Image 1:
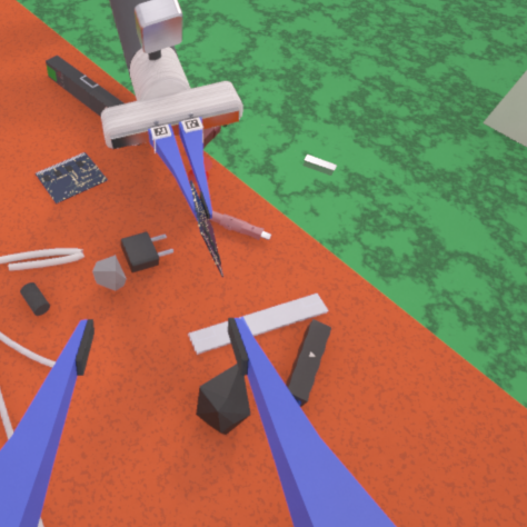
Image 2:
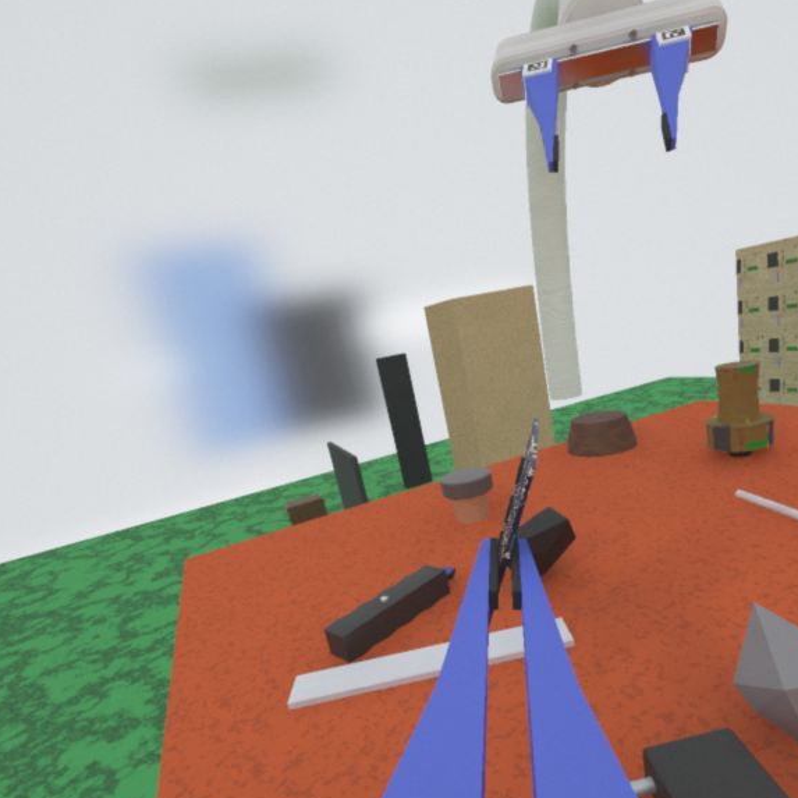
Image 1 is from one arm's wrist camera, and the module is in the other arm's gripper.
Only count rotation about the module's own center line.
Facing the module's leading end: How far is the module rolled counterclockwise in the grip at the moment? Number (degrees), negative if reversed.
+15

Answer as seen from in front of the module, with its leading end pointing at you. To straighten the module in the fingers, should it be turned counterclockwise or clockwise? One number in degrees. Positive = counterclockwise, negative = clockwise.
-15

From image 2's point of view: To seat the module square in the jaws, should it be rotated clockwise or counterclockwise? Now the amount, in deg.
15 deg counterclockwise
